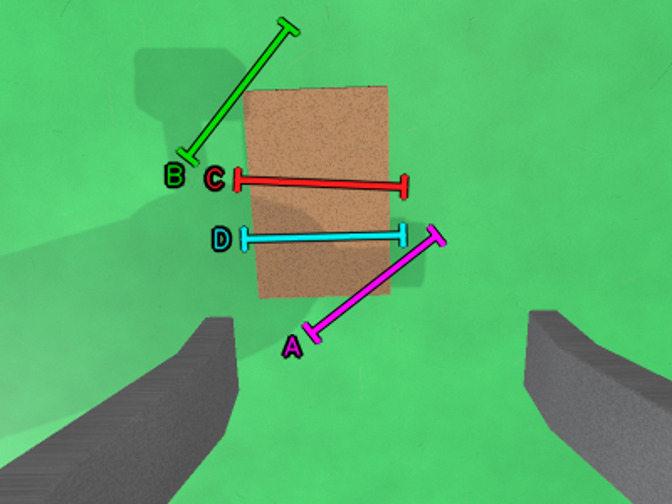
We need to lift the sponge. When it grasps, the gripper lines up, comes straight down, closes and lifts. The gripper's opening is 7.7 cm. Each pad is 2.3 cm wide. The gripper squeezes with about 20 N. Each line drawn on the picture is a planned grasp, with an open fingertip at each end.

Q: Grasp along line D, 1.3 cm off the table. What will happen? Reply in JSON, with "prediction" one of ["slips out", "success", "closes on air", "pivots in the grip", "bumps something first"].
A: {"prediction": "success"}
